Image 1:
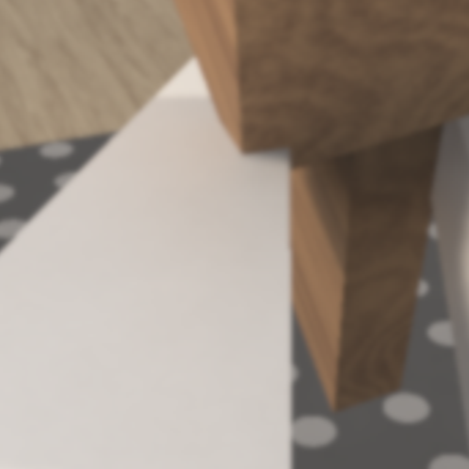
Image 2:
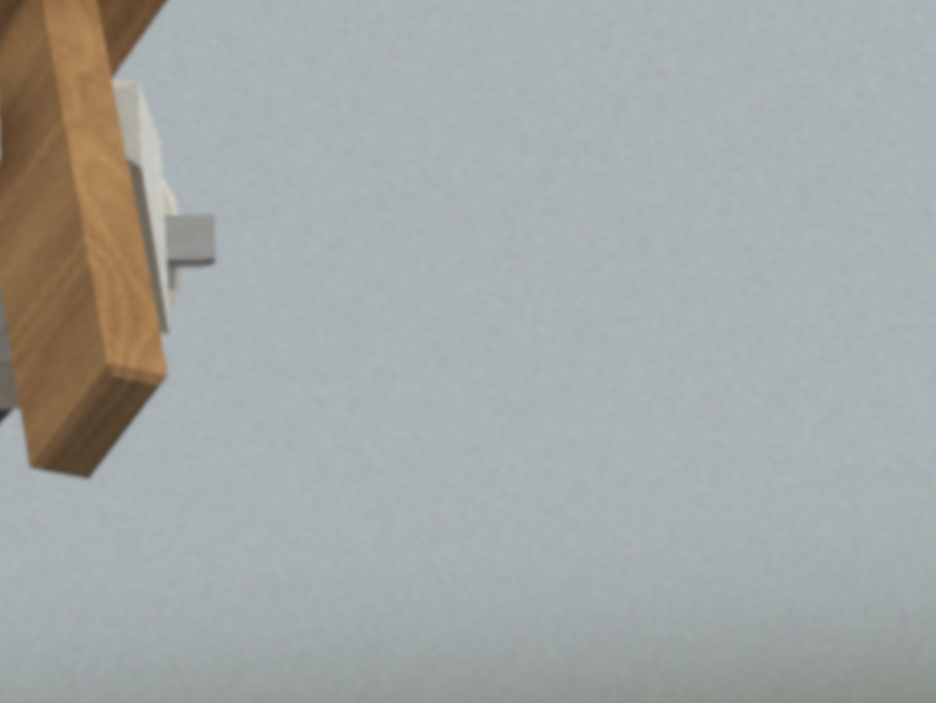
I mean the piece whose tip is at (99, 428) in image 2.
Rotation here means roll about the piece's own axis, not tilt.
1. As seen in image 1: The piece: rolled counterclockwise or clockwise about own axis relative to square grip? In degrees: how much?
19.5° counterclockwise
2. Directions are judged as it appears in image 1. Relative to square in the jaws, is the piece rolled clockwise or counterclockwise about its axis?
Counterclockwise
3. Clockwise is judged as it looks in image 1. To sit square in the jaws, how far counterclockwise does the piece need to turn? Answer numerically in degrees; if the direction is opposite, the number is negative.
-19.5
